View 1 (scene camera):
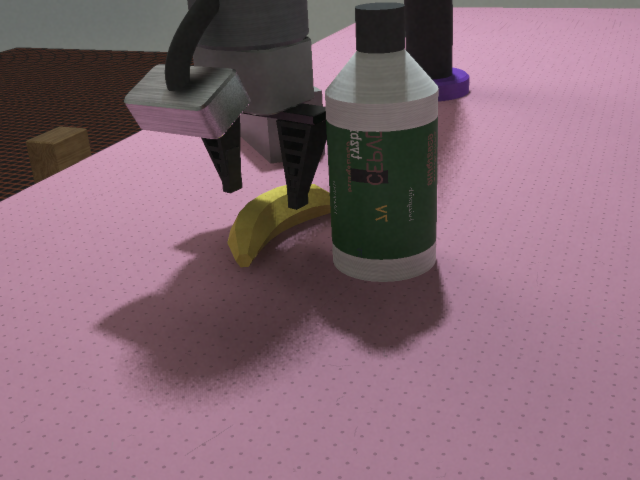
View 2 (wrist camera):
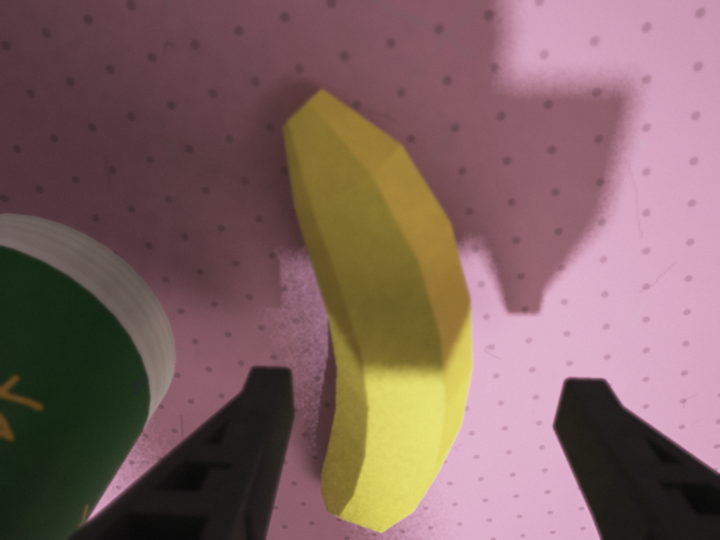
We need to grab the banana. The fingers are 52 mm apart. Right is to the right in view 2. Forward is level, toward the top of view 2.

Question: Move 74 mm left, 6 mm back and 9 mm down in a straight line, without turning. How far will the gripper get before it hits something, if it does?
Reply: About 7 mm
